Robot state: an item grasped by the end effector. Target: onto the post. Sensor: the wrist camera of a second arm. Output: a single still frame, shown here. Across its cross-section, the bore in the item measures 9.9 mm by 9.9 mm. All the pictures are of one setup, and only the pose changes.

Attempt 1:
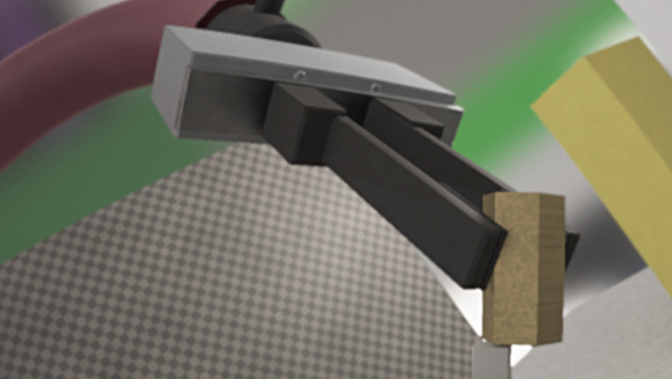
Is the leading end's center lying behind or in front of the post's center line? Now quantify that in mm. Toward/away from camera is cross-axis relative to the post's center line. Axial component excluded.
3 mm behind
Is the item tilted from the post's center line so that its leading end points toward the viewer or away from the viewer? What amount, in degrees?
2 deg toward
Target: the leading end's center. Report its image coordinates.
(521, 340)
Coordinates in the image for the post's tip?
(492, 344)
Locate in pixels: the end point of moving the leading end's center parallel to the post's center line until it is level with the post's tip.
(521, 342)

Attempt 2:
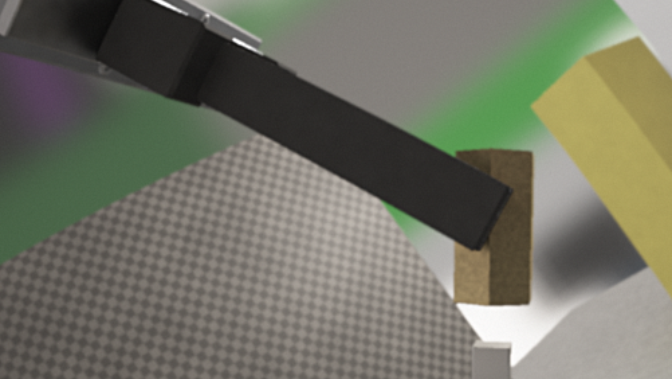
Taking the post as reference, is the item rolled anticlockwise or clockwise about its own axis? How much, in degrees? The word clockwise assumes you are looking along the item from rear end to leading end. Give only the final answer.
0 deg
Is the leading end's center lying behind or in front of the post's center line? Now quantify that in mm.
0 mm
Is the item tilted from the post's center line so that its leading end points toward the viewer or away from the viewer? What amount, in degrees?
0 deg
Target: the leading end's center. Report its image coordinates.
(493, 302)
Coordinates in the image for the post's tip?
(492, 344)
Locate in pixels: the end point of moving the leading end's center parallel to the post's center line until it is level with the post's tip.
(492, 344)

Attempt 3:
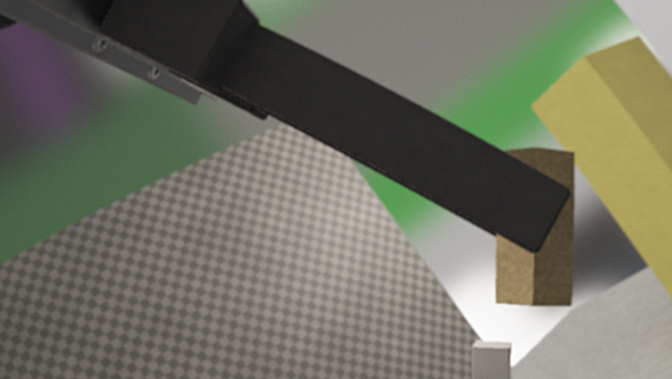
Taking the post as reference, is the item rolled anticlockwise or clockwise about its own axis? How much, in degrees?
1 deg anticlockwise
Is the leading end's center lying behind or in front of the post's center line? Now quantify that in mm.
2 mm in front
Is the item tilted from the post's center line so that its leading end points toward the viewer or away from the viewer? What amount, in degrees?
5 deg toward
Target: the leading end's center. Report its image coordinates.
(534, 304)
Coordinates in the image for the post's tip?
(492, 344)
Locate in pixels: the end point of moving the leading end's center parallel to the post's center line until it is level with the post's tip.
(532, 346)

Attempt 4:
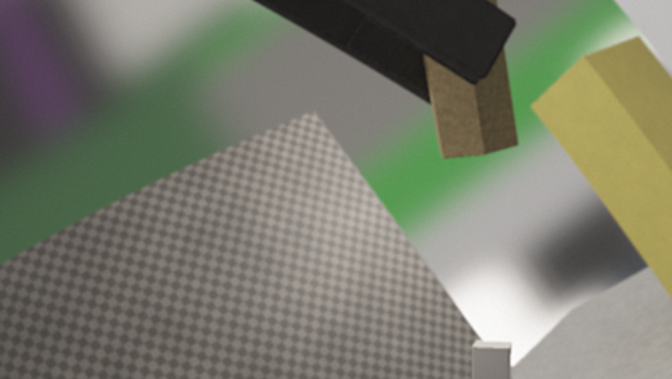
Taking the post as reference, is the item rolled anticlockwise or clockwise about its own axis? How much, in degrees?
15 deg anticlockwise
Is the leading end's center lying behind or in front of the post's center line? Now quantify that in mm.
1 mm behind
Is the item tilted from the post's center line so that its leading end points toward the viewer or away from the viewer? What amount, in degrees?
16 deg away
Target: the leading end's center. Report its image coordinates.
(478, 149)
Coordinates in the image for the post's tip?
(492, 344)
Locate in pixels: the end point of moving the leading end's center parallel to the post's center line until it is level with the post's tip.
(475, 343)

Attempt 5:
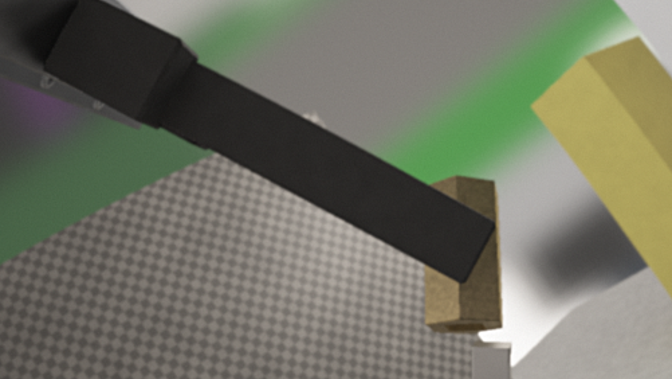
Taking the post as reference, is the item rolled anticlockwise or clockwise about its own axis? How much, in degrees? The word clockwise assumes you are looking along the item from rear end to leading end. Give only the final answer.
1 deg anticlockwise
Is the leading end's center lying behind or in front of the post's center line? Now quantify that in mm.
1 mm behind
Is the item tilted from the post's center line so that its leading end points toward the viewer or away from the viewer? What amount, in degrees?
20 deg toward
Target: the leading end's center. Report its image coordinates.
(465, 327)
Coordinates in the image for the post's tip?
(492, 344)
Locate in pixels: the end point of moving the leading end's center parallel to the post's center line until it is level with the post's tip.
(465, 343)

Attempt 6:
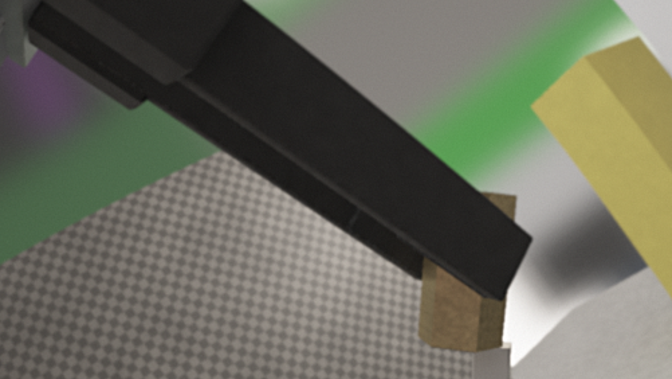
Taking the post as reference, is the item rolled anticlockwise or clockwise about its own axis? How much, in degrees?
30 deg anticlockwise
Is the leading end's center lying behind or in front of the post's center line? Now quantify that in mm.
4 mm in front
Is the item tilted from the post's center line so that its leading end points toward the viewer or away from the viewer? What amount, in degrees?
2 deg away
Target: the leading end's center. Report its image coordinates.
(459, 342)
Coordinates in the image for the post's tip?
(492, 344)
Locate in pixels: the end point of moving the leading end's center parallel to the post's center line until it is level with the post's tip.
(459, 346)
